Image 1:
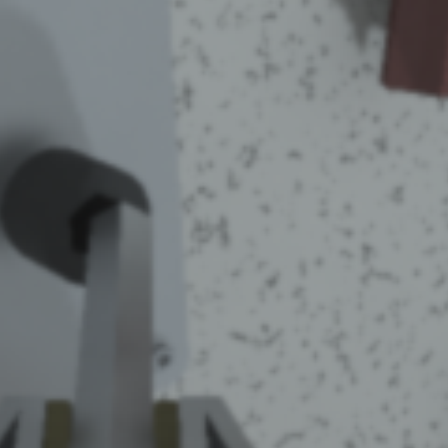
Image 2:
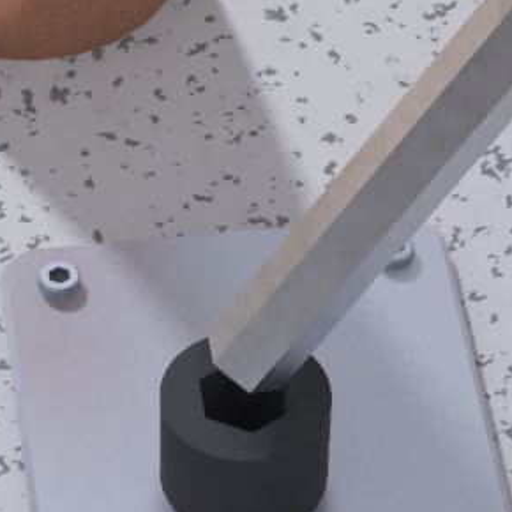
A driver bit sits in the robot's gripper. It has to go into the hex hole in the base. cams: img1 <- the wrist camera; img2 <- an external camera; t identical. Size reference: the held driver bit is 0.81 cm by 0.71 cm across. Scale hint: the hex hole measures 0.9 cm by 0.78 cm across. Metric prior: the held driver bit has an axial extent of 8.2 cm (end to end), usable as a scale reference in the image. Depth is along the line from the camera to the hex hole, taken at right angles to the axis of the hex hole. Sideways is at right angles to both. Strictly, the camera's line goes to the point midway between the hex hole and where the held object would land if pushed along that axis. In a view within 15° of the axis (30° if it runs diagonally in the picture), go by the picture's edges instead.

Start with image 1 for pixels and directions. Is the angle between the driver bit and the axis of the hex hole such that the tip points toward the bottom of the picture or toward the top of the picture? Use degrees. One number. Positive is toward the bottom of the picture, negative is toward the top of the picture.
-21.1
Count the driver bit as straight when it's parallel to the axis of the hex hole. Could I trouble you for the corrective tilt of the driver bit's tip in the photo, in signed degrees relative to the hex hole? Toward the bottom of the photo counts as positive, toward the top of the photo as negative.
+21.1°
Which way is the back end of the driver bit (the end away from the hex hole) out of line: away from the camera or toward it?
Toward it
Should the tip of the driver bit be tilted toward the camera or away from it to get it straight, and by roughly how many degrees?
Toward the camera, 26.5°
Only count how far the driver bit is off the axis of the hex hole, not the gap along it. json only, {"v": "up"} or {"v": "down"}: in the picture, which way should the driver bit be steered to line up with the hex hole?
{"v": "down"}
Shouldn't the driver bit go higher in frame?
No
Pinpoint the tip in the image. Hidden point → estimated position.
[122, 232]
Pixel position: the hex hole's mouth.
[98, 227]
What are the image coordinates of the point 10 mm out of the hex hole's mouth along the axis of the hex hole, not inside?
[143, 248]
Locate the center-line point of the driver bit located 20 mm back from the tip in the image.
[119, 305]
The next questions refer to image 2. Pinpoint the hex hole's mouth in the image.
[245, 394]
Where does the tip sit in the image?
[240, 364]
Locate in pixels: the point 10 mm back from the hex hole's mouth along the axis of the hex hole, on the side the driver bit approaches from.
[247, 318]
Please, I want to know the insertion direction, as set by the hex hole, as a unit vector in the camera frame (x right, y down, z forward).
[-0.07, 0.65, 0.76]
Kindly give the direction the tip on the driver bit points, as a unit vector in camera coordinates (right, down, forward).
[-0.59, 0.64, 0.50]
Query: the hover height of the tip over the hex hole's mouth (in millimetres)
5 mm
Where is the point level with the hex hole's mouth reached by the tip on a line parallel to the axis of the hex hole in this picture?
[240, 399]
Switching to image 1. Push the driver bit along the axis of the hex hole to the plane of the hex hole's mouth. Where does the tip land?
[102, 222]
